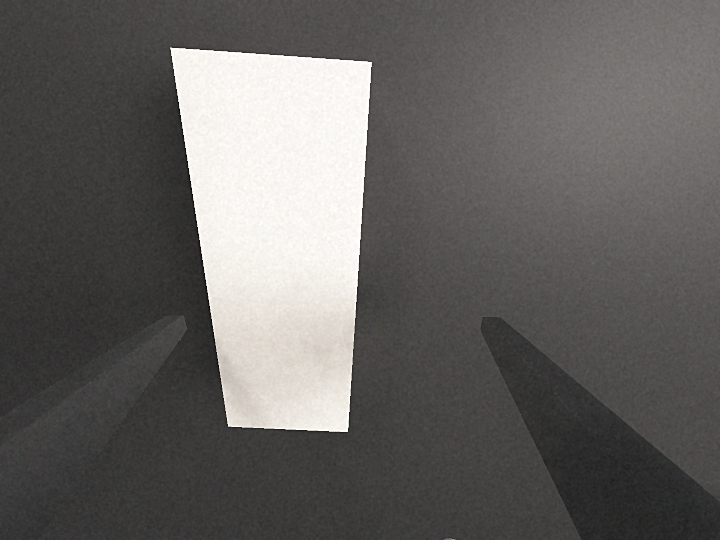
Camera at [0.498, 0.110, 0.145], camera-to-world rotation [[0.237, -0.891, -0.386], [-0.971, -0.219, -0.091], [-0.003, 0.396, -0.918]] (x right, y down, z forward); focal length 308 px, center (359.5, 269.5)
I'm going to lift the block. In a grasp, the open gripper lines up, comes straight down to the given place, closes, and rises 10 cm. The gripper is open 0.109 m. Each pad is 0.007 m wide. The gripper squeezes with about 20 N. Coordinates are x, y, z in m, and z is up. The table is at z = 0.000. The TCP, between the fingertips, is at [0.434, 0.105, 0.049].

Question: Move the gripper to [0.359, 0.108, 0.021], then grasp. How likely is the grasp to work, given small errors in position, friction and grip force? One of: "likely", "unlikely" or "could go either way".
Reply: unlikely
